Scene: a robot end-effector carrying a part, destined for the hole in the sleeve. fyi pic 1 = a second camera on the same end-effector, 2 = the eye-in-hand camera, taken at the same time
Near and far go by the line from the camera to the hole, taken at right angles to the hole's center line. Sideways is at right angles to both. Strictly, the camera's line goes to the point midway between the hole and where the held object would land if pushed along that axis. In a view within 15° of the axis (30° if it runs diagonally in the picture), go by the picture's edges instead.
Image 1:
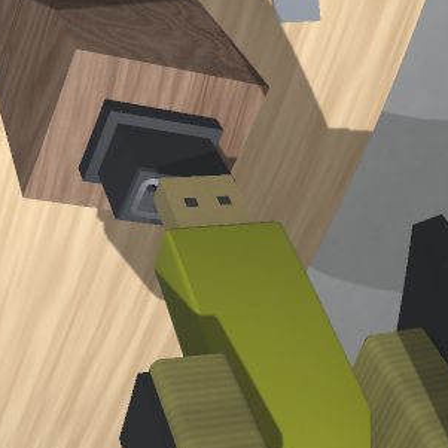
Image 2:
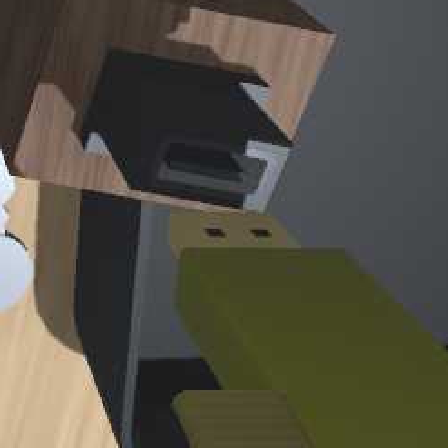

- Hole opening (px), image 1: (177, 202)
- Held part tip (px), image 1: (192, 186)
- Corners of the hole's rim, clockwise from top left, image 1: (147, 183), (217, 193), (204, 219), (135, 210)
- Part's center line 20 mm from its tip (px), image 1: (235, 286)
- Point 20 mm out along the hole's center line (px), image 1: (218, 287)
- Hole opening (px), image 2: (212, 168)
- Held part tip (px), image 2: (217, 227)
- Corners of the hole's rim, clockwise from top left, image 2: (169, 141), (268, 159), (253, 195), (156, 177)
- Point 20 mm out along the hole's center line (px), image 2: (281, 265)
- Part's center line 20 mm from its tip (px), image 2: (289, 318)
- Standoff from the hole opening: 4.0 mm
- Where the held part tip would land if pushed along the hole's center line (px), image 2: (205, 209)
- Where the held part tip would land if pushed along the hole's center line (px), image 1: (184, 171)
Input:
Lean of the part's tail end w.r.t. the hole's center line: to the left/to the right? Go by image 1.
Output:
Left
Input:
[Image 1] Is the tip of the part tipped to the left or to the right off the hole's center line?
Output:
Right
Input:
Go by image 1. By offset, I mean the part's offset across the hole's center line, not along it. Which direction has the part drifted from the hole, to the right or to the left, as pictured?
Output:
It has drifted to the right.
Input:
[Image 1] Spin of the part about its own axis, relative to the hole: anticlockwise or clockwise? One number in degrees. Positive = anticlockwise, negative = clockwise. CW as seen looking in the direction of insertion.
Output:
+11
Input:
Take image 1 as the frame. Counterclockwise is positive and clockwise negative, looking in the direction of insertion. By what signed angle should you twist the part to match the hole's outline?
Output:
-11°
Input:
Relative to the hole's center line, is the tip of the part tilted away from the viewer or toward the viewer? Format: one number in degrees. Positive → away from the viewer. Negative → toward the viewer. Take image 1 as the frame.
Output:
-5
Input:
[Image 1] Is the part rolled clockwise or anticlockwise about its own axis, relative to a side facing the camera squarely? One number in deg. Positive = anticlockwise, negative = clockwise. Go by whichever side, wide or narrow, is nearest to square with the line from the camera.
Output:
-32
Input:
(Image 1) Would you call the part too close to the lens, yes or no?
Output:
Yes
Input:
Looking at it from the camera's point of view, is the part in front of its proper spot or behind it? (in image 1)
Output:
front
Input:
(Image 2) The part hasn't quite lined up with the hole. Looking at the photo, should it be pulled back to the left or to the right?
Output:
It should be pulled back to the right.
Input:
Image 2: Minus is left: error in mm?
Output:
-3.5 mm
